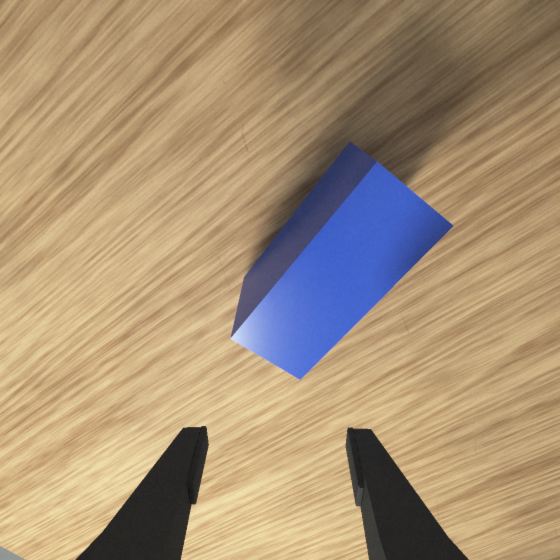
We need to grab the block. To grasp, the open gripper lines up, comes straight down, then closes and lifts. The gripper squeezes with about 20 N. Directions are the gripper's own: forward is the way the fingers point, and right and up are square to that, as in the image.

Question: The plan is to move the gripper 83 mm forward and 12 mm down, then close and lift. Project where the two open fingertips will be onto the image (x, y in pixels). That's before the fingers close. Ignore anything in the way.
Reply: (237, 321) and (320, 322)

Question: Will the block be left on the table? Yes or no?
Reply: Yes

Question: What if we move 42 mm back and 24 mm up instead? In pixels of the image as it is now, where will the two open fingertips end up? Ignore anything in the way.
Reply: (155, 528) and (389, 531)

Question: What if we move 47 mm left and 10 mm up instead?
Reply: (54, 411) and (196, 412)

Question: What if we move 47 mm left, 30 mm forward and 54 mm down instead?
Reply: (126, 463) and (222, 464)

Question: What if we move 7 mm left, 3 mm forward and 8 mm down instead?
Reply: (190, 443) and (321, 444)
